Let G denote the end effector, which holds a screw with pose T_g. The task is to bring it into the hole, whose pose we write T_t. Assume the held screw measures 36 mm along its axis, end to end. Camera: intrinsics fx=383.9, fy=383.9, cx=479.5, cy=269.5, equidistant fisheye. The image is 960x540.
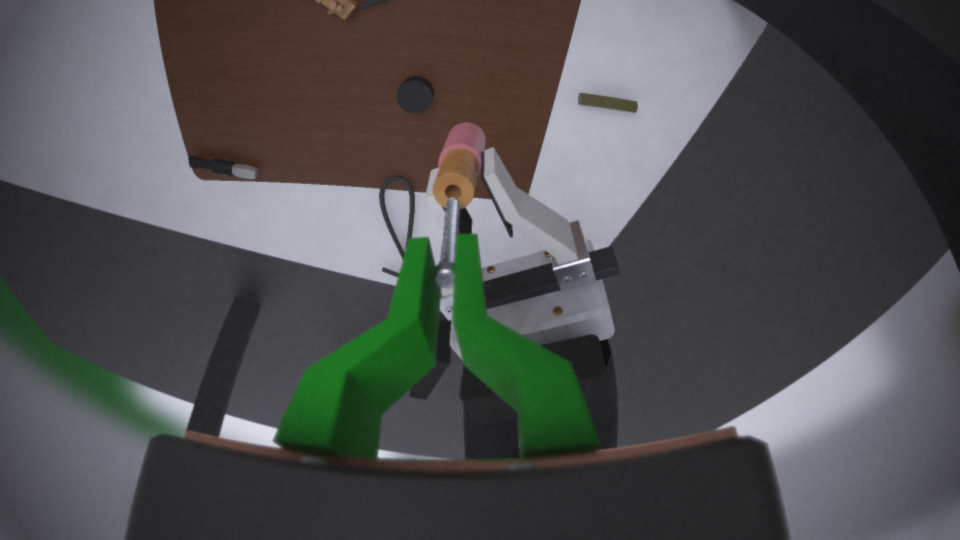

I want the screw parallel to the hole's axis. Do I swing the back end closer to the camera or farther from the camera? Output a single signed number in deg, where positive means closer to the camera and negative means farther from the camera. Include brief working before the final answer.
If it were straight, the screw would be seen about 31° from end-on
It's seen about 37° from end-on
Its back end leans 37 - 31 = 6° farther from the camera, so its tip points closer to the camera
=> 6

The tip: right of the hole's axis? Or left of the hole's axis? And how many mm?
Right, 0.9 mm

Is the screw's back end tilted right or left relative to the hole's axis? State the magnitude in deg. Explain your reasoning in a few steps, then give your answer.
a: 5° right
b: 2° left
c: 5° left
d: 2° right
Tip at [453, 203]
30 mm back along its center line: [448, 264]
If it were straight, that would be at [440, 255]
The difference has a component of 9.5 px right
At about 3.45 px/mm, that's 9.5 / 3.45 = 2.8 mm
Its back end leans asin(2.8 / 30) = 5° that way, so its tip points left
=> a

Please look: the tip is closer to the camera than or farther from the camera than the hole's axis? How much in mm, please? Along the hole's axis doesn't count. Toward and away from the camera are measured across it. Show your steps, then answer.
Tip at [453, 203], hole at [453, 192]
Gap along the axis ≈ 2.4 mm
Pushed straight in, it lands at [453, 200]
Its miss has a component of 7.4 px farther from the camera
Scale that way ≈ 2.46 px/mm
Offset = 7.4 / 2.46 = 3.0 mm
=> Farther, 3.0 mm
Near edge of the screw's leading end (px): [454, 197]
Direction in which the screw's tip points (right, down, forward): [0.00, -0.72, 0.69]
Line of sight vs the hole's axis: 29°
